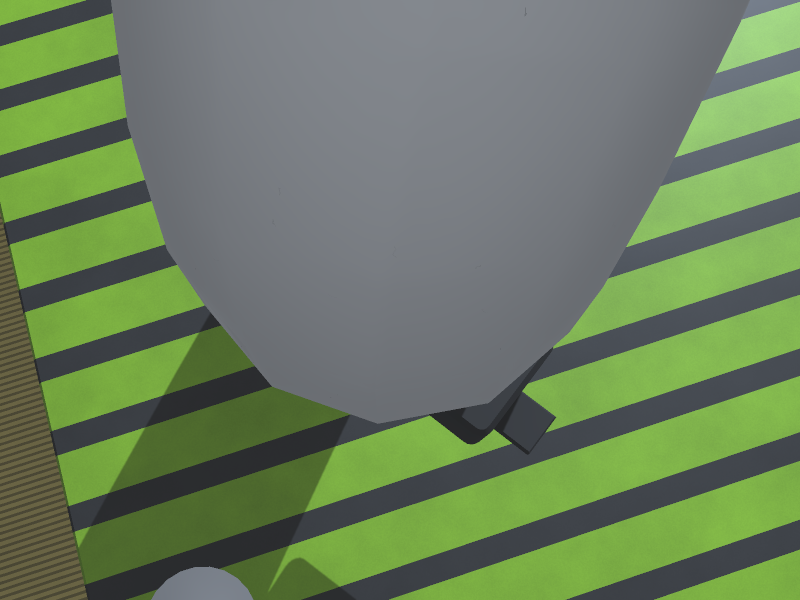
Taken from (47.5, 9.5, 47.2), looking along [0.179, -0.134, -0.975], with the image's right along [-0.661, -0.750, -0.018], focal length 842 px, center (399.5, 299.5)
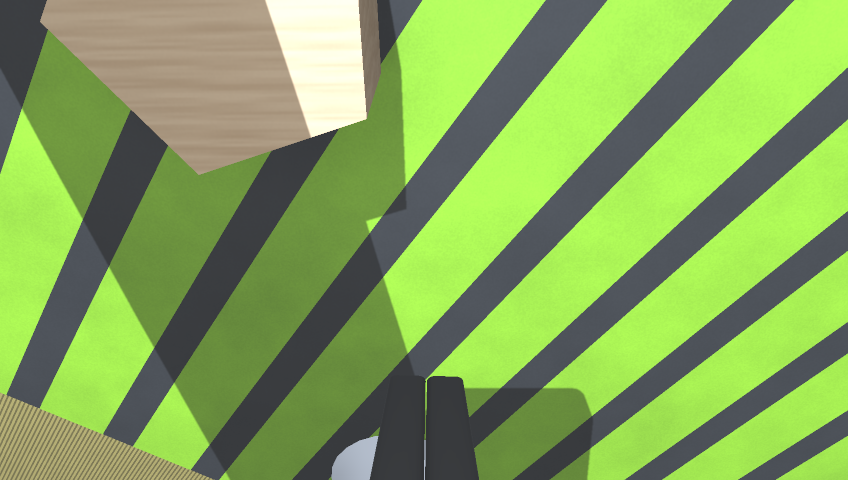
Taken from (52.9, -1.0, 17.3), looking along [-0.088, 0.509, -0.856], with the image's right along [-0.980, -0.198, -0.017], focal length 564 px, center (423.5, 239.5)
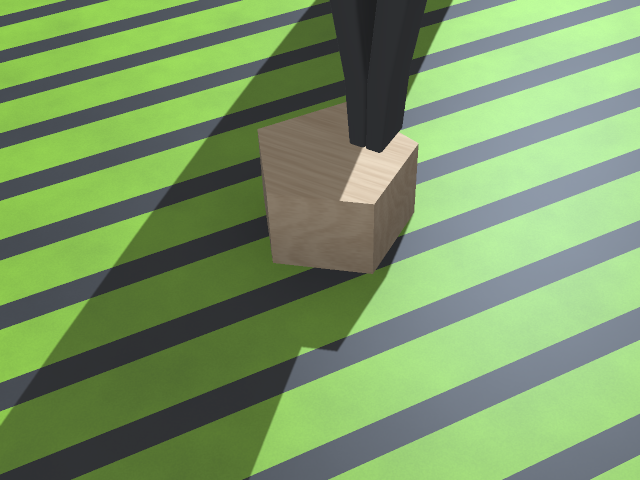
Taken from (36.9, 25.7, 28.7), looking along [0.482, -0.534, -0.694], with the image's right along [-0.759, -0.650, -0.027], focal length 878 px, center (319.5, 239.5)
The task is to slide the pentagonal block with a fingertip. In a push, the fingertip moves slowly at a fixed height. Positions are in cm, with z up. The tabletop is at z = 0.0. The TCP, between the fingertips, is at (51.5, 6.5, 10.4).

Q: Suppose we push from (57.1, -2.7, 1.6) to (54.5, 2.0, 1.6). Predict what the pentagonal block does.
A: It slides, and turns clockwise by about 40° (seen from above).
